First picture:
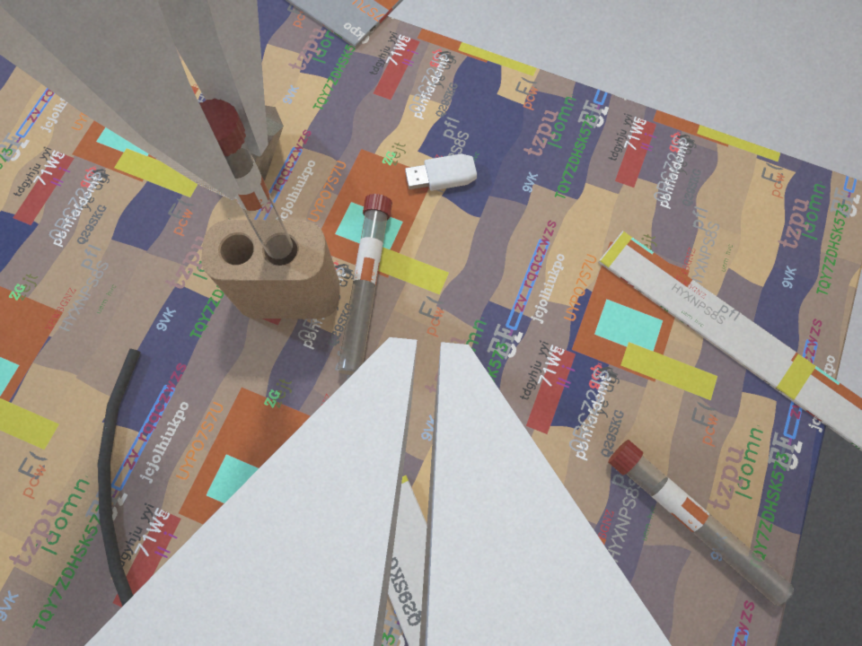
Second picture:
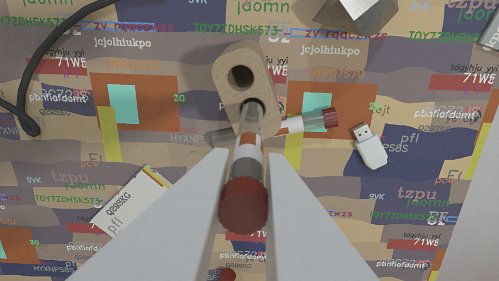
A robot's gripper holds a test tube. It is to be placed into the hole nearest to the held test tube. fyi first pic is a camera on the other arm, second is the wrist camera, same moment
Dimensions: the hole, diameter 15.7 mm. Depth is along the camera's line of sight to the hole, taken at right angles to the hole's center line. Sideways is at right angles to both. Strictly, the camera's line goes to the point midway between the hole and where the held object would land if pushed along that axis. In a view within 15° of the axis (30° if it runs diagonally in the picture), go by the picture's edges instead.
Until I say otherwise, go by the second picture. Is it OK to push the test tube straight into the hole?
Yes. It's lined up and straight, so guide it straight in.
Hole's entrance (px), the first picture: [280, 249]
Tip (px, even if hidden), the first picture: [279, 247]
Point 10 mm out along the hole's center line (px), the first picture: [276, 240]
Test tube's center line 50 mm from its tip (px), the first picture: [253, 196]
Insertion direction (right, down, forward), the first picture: [-0.02, 0.29, 0.96]
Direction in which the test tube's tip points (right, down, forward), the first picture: [-0.02, 0.29, 0.96]
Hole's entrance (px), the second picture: [252, 110]
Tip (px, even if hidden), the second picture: [252, 111]
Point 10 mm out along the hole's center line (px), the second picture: [251, 115]
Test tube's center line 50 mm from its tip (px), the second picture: [249, 144]
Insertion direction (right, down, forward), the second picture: [0.04, -0.39, 0.92]
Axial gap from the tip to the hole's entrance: 2.2 mm
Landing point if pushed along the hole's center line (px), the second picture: [252, 110]
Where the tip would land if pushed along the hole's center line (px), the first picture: [280, 249]
